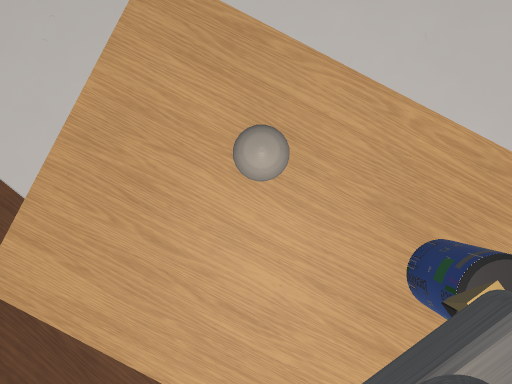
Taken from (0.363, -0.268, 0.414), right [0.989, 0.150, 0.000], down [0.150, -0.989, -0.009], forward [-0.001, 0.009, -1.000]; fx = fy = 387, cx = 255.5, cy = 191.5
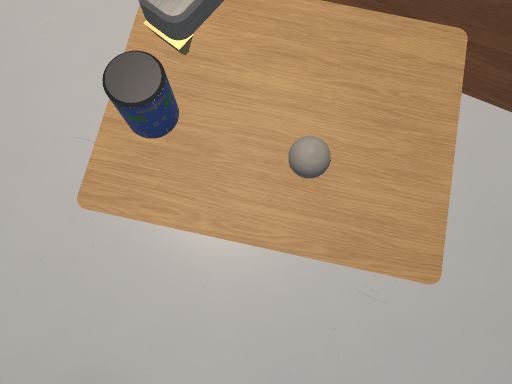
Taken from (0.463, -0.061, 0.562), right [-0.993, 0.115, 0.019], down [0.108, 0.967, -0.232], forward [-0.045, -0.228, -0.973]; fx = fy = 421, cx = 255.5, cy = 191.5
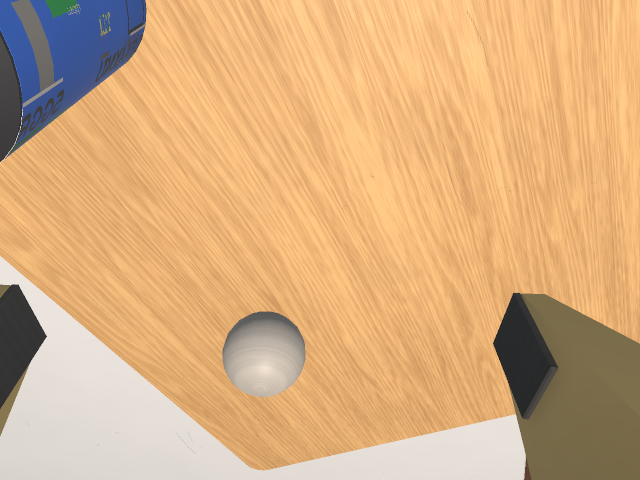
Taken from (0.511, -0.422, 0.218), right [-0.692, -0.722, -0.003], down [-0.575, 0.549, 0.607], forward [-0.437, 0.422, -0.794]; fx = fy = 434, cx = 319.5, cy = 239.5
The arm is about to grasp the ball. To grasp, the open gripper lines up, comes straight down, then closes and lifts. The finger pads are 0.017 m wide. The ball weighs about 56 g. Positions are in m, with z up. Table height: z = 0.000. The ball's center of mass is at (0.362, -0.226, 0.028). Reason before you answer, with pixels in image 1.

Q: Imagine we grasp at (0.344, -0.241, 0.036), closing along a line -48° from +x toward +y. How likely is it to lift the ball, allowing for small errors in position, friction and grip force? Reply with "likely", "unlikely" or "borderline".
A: Open fingertips: (211, 120) and (269, 209)
Their height above the table: 0.036 m
Way in: clear.
The fingers overlap it by 0.016 m from their tips.
They meet a corner or a slope.
That's too steep for friction to hold.
Answer: unlikely
